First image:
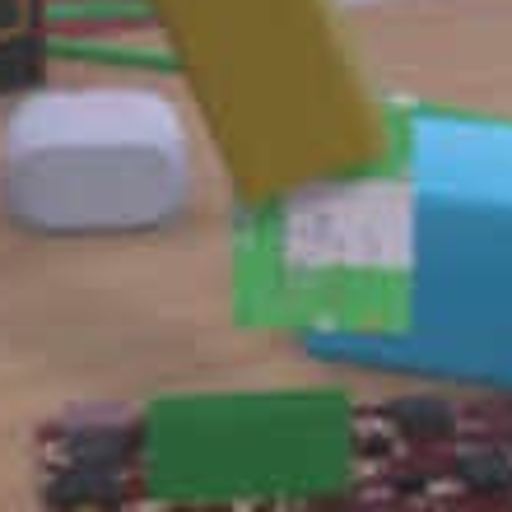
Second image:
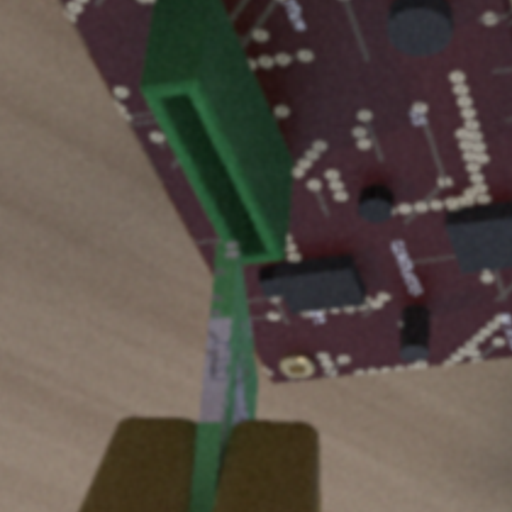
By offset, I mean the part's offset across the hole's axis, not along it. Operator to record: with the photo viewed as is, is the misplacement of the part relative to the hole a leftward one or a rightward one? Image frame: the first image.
Rightward
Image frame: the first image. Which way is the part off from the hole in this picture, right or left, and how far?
Right, 10 mm
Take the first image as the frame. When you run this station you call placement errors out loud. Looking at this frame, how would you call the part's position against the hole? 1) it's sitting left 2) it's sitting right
2
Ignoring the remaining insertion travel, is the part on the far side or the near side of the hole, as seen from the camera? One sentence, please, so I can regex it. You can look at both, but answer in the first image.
It is on the far side.
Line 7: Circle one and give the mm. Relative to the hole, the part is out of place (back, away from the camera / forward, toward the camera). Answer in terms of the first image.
Back, away from the camera, 1 mm
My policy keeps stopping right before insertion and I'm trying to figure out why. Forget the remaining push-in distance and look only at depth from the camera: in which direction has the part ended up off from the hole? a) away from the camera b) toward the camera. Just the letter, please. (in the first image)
a
